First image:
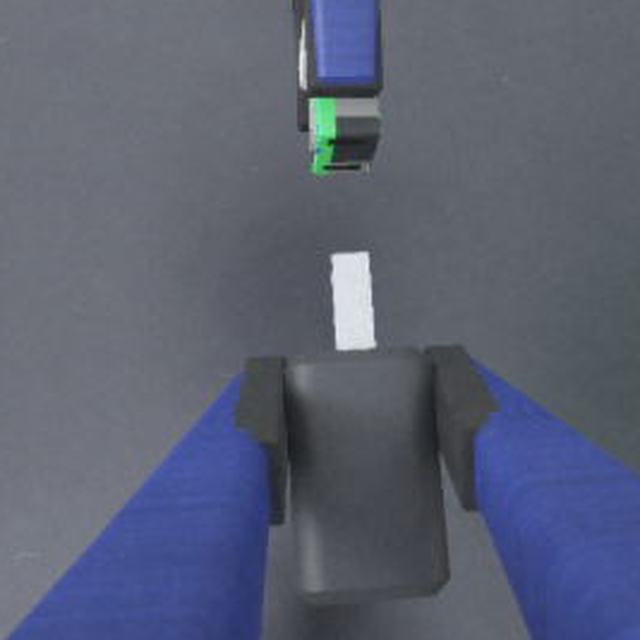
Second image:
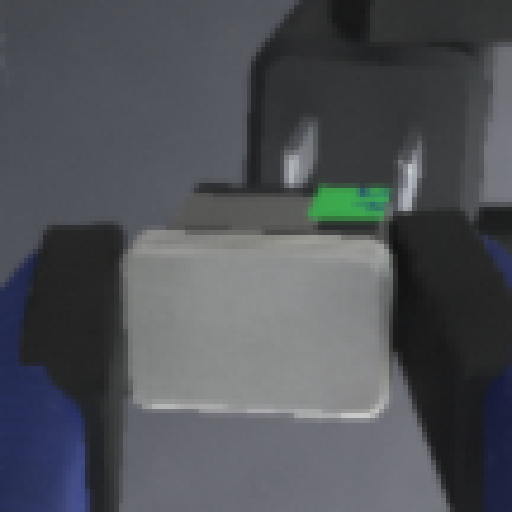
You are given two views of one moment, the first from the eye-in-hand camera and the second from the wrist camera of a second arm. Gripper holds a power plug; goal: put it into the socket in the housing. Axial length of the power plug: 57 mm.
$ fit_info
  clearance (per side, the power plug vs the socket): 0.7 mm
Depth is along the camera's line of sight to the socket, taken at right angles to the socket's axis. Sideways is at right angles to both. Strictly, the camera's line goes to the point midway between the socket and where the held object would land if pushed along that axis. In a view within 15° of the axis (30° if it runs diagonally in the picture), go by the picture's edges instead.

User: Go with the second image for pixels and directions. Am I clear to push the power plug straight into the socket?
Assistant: No. Twist the power plug 5 degrees clockwise, as seen from its back end. Shift the power plug 2 mm left. Then guide it straight in.
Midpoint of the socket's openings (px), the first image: x=345, y=155
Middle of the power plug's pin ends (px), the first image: x=349, y=262
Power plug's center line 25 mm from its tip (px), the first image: x=358, y=399
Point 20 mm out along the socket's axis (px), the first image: x=351, y=255
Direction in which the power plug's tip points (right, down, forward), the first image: [-0.07, -0.97, 0.24]
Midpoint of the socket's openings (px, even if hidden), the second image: x=295, y=241
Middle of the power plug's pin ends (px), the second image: x=344, y=186
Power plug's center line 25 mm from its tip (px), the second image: x=368, y=128
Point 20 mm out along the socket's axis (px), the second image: x=322, y=182
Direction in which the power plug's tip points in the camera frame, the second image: [-0.17, 0.21, -0.96]
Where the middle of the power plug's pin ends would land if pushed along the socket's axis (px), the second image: x=317, y=250
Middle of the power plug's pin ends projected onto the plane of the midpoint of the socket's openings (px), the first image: x=341, y=151

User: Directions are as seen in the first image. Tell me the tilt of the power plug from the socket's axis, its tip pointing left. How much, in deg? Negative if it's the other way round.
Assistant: 0

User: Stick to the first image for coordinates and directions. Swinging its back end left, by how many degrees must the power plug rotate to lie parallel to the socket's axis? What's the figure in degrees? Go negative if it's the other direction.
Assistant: 0

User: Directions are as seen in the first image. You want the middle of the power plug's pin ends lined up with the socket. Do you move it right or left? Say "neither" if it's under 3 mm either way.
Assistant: neither
